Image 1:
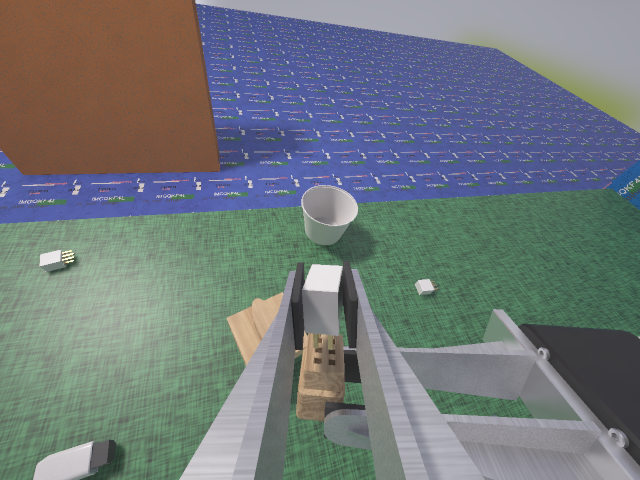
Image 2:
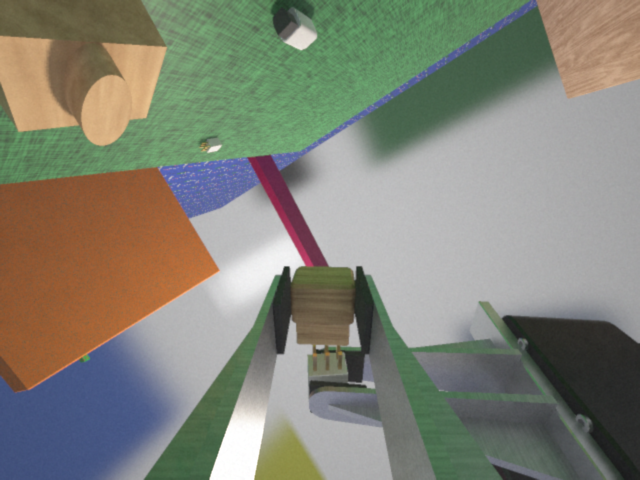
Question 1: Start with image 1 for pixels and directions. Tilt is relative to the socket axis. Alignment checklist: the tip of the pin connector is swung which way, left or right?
right
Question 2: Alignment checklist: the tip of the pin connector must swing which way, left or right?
left
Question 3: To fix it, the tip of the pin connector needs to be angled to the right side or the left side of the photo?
It needs to be angled to the left side.
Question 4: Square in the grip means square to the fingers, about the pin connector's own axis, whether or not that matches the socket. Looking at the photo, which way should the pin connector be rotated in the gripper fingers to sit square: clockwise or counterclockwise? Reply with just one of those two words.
counterclockwise
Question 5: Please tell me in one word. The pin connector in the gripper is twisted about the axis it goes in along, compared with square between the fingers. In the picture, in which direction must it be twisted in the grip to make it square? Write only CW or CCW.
CCW
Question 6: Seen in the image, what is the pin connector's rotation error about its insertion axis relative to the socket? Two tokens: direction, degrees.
clockwise 7
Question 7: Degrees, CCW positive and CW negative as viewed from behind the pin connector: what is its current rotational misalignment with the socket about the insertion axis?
-7°
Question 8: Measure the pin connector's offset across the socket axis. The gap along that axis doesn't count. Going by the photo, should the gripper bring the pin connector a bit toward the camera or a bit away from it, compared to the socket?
A bit away from the camera, 1.5 mm.
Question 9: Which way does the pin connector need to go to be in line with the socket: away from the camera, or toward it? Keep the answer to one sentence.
It needs to go away from the camera.
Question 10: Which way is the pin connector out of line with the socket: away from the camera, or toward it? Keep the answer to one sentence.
It is out of line toward the camera.
